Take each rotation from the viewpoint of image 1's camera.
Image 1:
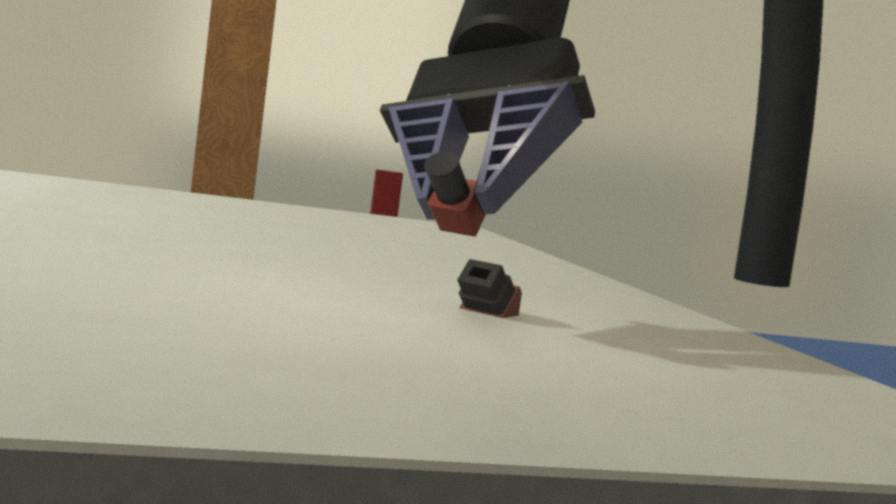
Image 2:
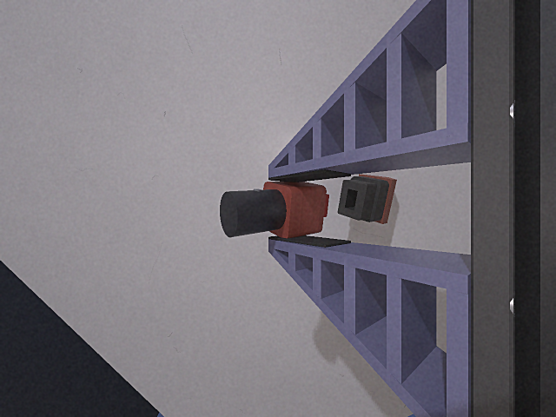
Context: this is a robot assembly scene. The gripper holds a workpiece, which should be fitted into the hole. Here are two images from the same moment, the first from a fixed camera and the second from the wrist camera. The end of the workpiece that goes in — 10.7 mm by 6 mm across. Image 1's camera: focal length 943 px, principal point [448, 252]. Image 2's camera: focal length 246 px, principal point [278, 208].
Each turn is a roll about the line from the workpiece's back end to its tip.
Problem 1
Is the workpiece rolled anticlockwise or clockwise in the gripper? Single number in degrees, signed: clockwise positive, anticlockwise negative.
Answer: 12.7
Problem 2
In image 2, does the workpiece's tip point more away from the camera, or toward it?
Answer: Away
